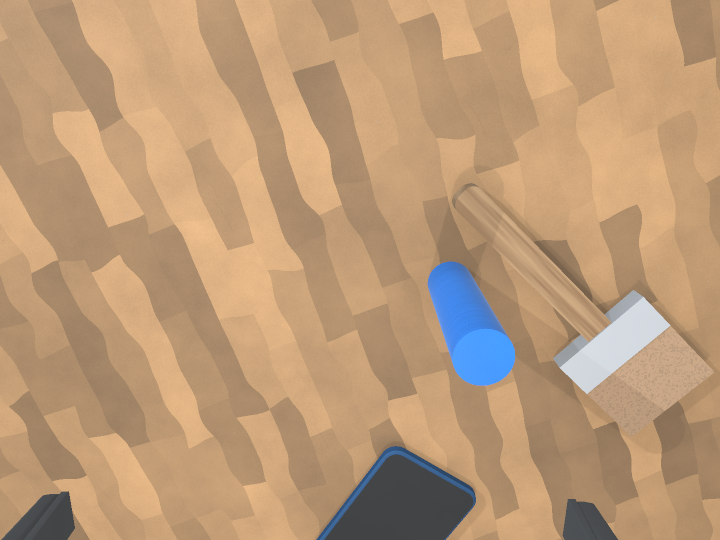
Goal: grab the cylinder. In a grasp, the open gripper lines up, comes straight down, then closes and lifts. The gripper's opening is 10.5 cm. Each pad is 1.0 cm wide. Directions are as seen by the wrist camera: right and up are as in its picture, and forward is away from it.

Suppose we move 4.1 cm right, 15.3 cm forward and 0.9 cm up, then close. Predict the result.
A finger catches its edge, and pushes it aside.
